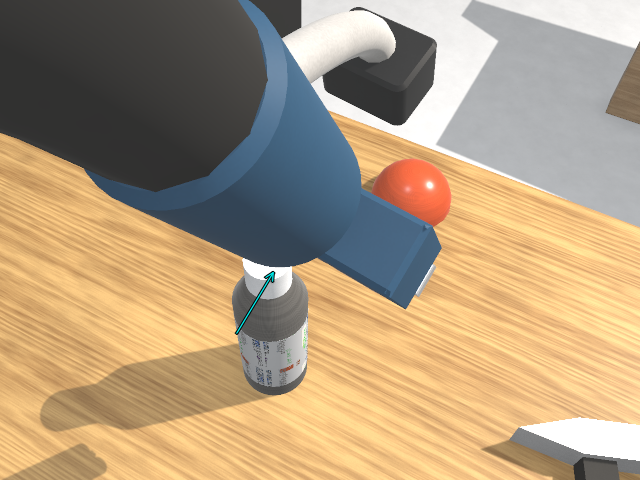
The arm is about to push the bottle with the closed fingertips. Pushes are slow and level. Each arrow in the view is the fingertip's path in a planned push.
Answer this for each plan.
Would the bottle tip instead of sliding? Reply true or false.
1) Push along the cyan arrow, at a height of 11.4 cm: true
